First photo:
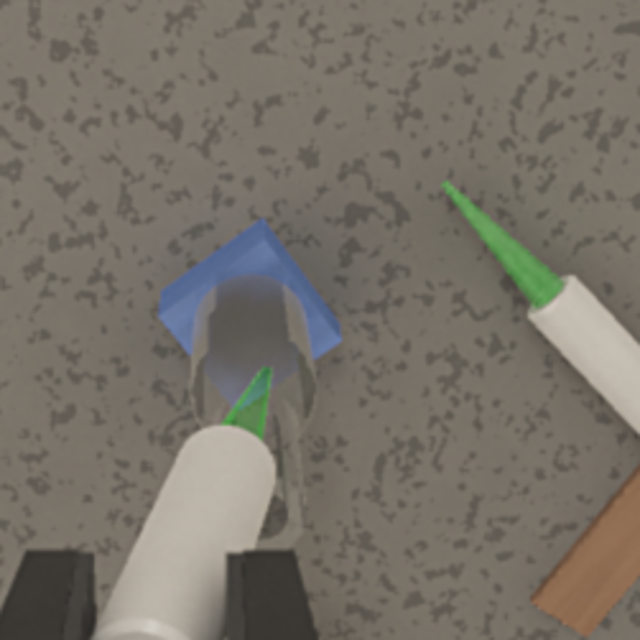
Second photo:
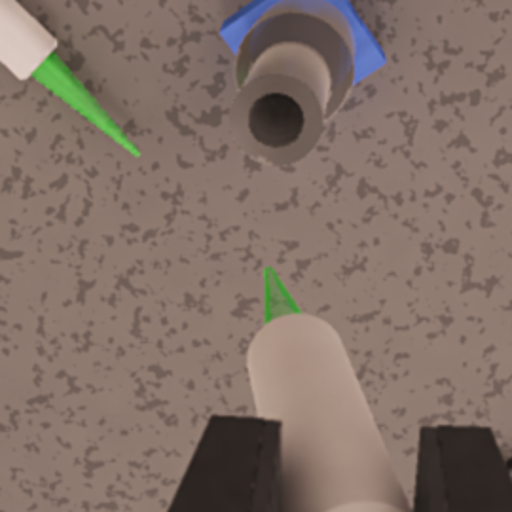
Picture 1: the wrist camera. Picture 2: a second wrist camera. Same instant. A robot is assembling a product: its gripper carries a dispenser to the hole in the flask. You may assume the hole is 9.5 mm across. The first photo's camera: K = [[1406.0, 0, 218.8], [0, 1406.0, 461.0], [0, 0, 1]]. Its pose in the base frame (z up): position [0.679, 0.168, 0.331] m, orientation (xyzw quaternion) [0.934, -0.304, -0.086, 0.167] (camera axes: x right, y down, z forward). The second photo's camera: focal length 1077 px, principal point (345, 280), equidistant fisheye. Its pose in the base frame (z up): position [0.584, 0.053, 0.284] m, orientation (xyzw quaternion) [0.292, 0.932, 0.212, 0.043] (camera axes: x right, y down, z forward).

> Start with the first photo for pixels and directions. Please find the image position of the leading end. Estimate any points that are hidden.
(266, 371)
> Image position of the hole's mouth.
(260, 515)
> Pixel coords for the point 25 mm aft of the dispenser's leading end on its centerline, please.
(241, 434)
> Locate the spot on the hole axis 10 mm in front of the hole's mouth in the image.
(262, 544)
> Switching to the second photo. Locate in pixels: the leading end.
(268, 271)
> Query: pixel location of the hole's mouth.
(276, 120)
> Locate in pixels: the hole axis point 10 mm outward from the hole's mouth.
(271, 132)
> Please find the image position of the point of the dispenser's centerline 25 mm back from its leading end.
(285, 325)
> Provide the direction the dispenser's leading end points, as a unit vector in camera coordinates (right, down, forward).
[-0.17, -0.35, 0.92]
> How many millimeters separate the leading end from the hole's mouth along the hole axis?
0 mm
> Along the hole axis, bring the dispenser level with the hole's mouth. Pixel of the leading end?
(269, 270)
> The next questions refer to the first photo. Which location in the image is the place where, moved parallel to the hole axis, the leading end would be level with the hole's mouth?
(266, 370)
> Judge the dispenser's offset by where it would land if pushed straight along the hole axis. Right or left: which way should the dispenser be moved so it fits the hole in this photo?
left
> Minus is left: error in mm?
3 mm
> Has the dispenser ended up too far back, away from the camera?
No
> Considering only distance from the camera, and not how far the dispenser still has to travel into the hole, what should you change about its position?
Move it farther from the camera
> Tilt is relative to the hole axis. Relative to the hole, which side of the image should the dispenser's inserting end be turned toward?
Left
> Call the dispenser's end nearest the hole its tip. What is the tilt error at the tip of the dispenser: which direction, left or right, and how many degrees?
Right, 10°
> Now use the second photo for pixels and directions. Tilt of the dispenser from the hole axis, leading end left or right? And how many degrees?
10 degrees left
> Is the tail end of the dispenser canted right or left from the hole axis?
Right
